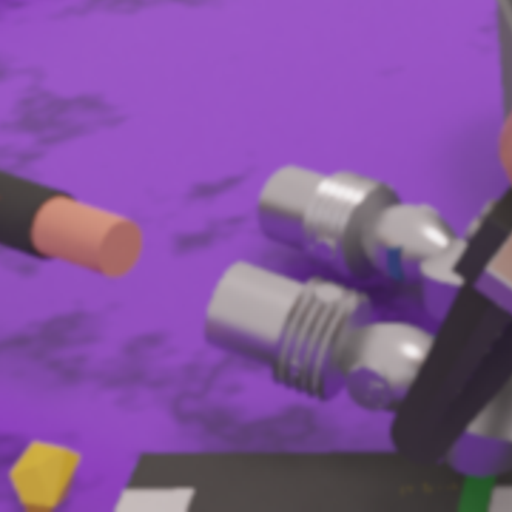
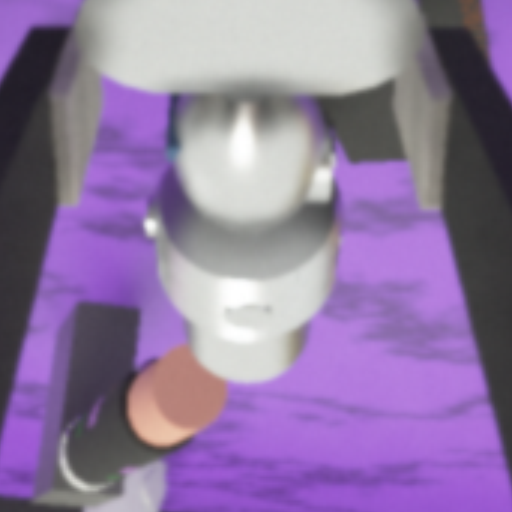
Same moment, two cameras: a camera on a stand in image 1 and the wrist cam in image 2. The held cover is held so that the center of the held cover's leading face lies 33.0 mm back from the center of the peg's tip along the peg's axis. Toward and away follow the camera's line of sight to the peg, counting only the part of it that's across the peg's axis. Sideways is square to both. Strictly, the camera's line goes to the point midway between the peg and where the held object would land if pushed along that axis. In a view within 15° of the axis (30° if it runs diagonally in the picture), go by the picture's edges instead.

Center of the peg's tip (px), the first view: [120, 248]
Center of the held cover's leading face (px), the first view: [224, 303]
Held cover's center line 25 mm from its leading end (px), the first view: [323, 340]
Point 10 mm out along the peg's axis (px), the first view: [151, 259]
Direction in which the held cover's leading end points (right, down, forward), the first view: [-0.93, -0.30, 0.20]
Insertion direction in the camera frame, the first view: [-0.82, -0.16, 0.54]
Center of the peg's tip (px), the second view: [190, 385]
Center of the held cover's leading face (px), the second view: [246, 317]
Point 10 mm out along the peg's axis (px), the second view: [204, 375]
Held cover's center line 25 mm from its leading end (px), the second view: [247, 224]
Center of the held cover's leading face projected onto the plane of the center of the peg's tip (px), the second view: [193, 357]
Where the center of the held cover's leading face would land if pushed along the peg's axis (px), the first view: [121, 267]
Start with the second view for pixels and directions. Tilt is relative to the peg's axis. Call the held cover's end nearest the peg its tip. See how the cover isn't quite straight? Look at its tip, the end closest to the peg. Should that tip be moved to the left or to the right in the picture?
Left
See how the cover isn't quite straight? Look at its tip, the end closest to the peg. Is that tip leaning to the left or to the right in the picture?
Right
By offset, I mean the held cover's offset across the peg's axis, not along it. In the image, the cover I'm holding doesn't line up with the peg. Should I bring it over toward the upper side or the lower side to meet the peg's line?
lower
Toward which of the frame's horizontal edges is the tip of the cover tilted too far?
Toward the bottom edge
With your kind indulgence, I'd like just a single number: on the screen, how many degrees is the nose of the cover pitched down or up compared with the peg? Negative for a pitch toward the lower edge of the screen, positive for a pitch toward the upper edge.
-16°
